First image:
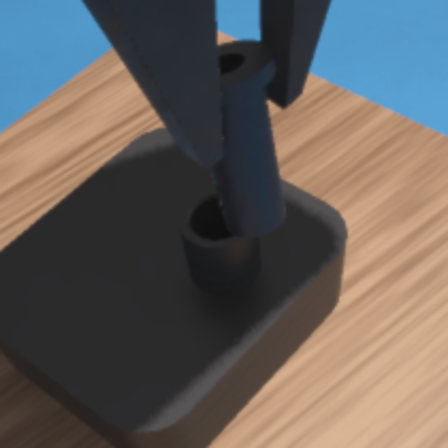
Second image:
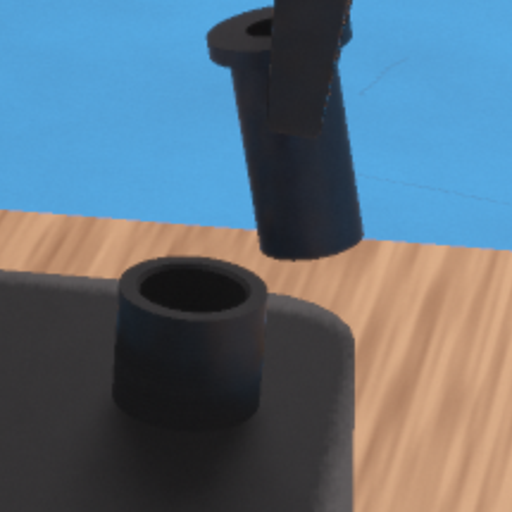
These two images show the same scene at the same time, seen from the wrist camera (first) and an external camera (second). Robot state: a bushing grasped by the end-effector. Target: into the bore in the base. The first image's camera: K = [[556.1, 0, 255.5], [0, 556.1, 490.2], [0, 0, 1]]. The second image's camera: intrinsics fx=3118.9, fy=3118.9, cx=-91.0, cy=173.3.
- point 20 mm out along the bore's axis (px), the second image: (205, 112)
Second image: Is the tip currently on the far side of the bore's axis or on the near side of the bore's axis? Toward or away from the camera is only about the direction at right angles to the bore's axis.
near side
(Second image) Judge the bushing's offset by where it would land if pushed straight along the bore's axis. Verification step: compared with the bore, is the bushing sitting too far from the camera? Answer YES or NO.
NO
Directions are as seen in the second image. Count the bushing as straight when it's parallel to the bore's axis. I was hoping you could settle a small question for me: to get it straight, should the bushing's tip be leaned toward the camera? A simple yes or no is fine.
No
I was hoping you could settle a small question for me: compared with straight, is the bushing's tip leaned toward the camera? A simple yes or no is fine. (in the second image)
Yes
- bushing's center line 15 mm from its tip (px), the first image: (236, 128)
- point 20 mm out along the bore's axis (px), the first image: (202, 115)
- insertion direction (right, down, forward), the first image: [0.06, 0.37, 0.93]
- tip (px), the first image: (256, 218)
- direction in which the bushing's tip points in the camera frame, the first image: [0.20, 0.52, 0.83]
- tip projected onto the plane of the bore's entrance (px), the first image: (258, 250)
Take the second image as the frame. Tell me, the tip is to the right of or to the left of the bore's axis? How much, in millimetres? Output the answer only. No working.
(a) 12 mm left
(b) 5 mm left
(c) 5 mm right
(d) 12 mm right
d
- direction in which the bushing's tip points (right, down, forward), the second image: [0.19, 0.93, 0.33]
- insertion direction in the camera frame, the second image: [-0.03, 0.92, 0.40]
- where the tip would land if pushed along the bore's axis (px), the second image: (306, 304)
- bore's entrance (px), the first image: (217, 216)
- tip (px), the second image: (311, 240)
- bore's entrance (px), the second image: (193, 287)
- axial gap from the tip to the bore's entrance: 7 mm
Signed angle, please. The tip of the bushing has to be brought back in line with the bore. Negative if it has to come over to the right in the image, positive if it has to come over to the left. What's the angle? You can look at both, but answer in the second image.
13°
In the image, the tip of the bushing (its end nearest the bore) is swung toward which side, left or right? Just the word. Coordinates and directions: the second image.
right
